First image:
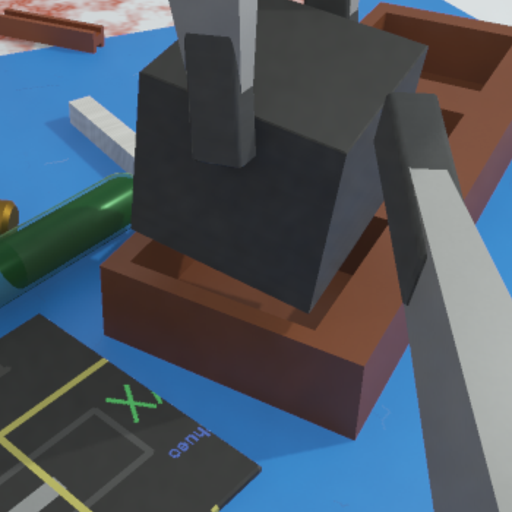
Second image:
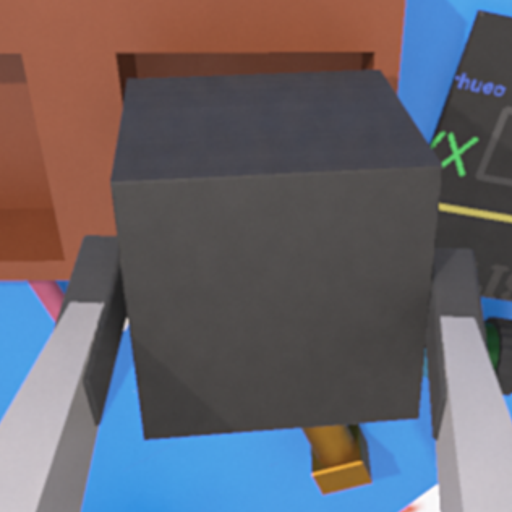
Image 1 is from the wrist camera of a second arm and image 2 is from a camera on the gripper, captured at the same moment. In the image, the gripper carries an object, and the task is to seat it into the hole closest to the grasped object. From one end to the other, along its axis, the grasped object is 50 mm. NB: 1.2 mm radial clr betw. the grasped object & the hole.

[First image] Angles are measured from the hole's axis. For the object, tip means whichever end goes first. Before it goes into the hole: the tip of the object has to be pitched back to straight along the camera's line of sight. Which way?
Toward the lens
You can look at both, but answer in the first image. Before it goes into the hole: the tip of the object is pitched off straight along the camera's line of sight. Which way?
Away from the lens
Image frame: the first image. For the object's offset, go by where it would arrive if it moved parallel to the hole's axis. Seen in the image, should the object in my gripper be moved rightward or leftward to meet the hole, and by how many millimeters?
Rightward, 1 mm
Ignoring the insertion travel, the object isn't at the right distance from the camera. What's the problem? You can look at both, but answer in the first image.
It's too close to the camera.
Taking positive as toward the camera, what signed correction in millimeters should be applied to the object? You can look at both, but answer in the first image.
-2 mm
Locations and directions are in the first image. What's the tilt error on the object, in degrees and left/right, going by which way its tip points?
5° left
